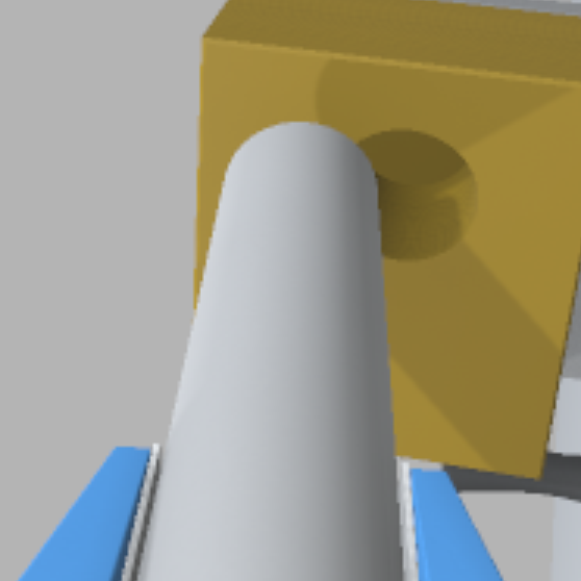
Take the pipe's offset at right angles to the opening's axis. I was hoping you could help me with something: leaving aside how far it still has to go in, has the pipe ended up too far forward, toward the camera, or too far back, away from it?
forward
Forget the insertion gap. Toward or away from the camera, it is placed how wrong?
Too much toward the camera
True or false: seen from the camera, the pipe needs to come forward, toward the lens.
False
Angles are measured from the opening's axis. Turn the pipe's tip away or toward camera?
toward
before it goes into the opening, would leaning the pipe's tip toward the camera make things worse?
no
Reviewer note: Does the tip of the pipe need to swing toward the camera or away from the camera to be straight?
The tip needs to swing 3° toward the camera.
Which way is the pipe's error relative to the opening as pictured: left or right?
Left
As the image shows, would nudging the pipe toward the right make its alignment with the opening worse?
No
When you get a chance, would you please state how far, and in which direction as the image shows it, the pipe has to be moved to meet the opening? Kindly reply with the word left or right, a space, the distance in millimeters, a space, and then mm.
right 17 mm
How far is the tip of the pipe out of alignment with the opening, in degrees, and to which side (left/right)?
7 degrees, left
